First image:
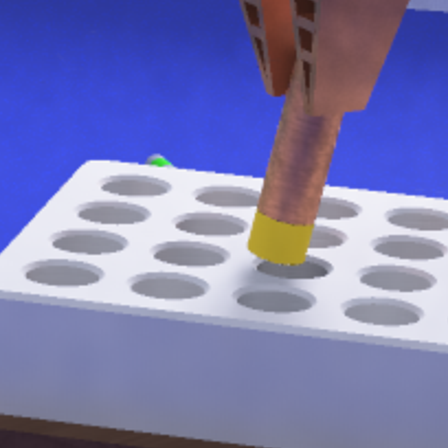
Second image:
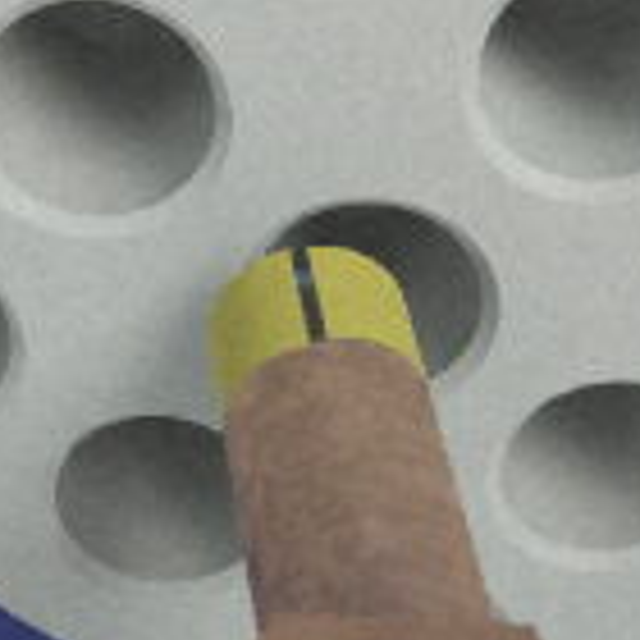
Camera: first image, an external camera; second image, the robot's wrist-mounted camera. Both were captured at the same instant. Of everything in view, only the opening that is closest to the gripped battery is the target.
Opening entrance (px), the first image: [292, 265]
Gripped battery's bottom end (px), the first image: [275, 254]
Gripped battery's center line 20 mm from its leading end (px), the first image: [296, 175]
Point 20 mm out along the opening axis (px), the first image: [298, 184]
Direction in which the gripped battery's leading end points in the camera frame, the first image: [-0.25, 0.96, 0.15]
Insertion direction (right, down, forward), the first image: [-0.08, 0.98, 0.16]
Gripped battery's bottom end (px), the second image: [306, 321]
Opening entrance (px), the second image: [366, 312]
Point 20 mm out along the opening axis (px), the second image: [371, 488]
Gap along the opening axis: 2.9 mm
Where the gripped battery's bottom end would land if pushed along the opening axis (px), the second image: [306, 299]
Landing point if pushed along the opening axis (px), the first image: [274, 266]
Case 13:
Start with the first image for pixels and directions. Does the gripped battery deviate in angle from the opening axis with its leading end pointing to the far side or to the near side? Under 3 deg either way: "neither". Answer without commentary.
neither
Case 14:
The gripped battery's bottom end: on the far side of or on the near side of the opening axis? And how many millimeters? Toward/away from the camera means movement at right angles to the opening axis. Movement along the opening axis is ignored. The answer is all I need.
Near side, 1.3 mm
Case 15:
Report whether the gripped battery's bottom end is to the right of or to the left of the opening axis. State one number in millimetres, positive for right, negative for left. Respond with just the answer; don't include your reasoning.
-4.3
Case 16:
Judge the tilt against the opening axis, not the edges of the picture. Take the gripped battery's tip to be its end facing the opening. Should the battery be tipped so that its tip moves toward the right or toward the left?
Its tip should move toward the right.
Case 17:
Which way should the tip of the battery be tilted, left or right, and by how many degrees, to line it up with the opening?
Right, 10 degrees
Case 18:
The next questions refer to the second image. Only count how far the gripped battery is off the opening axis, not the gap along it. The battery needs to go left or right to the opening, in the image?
Right
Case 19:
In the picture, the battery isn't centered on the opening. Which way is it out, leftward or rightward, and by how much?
Leftward, 4.3 mm
